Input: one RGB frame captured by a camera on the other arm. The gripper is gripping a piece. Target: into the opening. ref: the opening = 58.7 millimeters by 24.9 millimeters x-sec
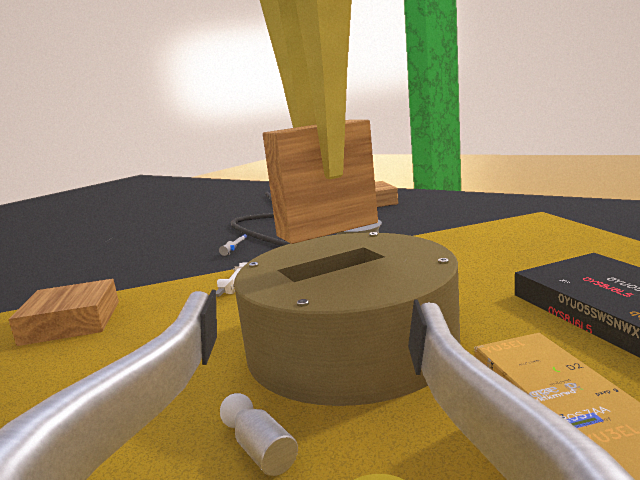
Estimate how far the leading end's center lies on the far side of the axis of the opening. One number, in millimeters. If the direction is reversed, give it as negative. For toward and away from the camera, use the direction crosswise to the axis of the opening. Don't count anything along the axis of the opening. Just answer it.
-1.2

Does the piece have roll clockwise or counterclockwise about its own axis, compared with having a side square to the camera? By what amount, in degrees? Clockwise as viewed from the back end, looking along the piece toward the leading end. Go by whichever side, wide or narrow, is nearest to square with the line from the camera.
Counterclockwise, 26 degrees

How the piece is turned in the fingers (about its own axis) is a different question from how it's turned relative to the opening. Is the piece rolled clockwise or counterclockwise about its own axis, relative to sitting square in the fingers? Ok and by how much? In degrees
0 degrees

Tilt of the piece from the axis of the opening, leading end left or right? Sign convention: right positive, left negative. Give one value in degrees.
0
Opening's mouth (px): (331, 263)
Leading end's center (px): (327, 229)
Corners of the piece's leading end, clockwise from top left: (278, 236), (359, 217), (376, 223), (291, 244)
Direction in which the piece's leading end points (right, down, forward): [0.11, 0.95, 0.28]
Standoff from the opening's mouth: 20.8 mm
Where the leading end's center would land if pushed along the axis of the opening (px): (331, 264)
